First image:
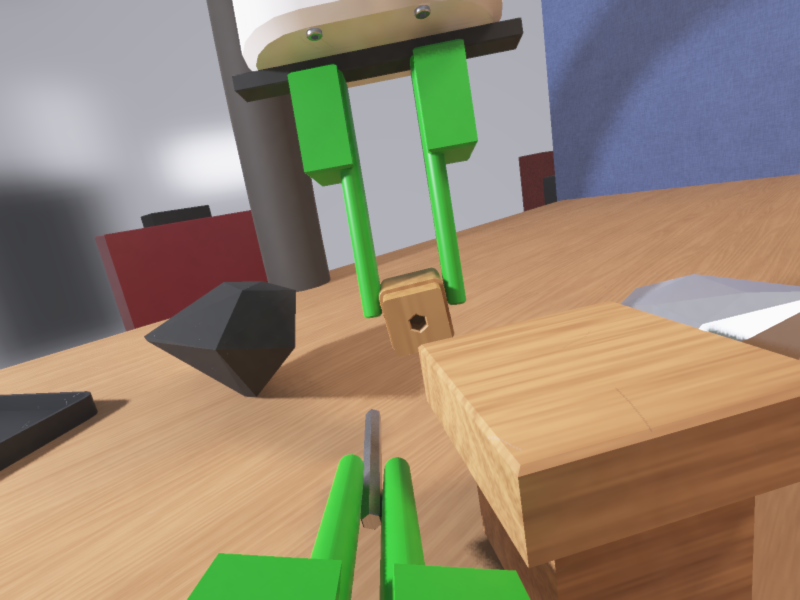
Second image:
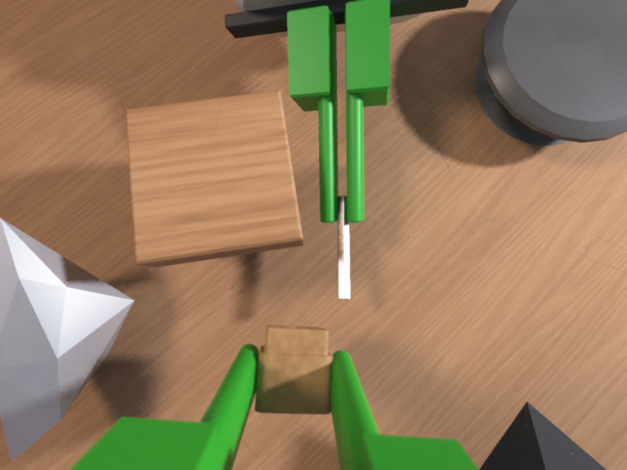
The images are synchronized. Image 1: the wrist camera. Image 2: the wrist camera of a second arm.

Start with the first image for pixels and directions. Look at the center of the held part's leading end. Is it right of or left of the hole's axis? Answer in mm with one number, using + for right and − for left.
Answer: -15.3

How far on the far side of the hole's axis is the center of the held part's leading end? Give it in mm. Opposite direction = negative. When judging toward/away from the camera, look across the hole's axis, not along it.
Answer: 28.6

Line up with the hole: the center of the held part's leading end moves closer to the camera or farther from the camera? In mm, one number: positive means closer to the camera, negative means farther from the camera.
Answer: 28.6

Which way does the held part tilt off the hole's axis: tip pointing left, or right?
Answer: left

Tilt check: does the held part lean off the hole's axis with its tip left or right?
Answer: left

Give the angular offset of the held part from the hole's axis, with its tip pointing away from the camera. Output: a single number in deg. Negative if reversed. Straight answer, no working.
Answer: 1
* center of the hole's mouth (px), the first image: (418, 323)
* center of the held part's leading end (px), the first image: (373, 415)
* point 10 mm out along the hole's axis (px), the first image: (419, 334)
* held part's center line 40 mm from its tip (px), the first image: (371, 503)
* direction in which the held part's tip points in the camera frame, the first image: [-0.03, -0.28, 0.96]
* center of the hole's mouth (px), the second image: (295, 327)
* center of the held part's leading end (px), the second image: (343, 299)
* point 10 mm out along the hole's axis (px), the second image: (297, 297)
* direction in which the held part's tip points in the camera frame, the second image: [-0.01, 0.98, -0.22]
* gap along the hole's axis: 11.2 mm
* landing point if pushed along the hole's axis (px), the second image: (343, 326)
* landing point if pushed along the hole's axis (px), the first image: (374, 398)

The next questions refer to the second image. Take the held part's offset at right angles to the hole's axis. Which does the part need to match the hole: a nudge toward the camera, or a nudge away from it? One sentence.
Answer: It needs a nudge toward the camera.
